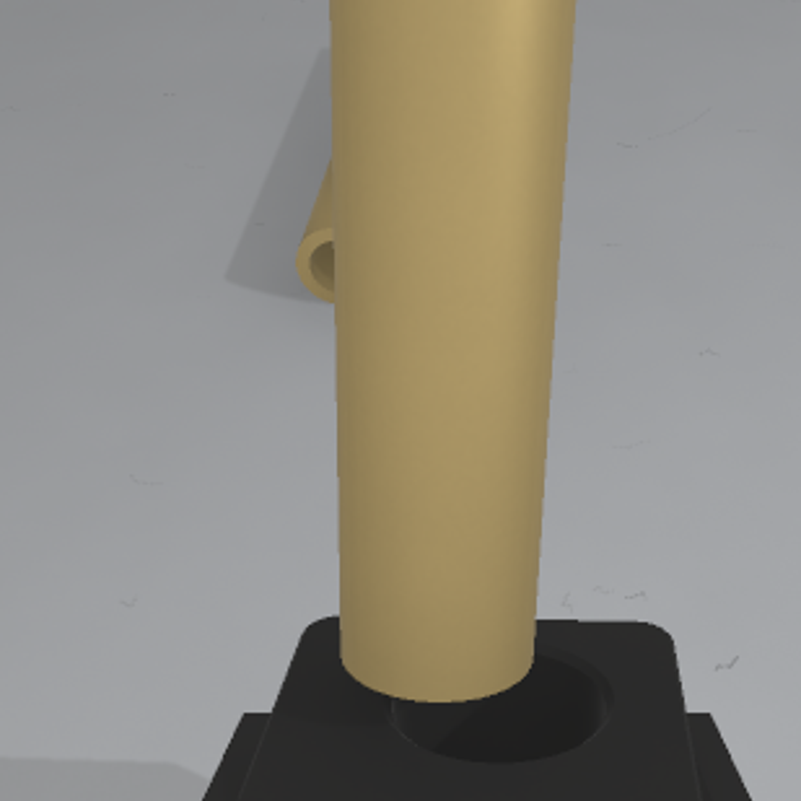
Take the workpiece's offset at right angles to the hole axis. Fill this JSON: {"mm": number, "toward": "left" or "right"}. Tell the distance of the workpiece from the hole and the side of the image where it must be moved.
{"mm": 6.7, "toward": "right"}

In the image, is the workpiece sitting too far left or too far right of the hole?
Left

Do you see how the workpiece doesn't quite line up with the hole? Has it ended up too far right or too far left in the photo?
It's ended up too far left.

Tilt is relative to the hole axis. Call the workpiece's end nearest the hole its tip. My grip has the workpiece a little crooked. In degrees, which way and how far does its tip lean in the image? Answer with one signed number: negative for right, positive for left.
3°

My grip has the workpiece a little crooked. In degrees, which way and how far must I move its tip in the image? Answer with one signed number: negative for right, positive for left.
-3°
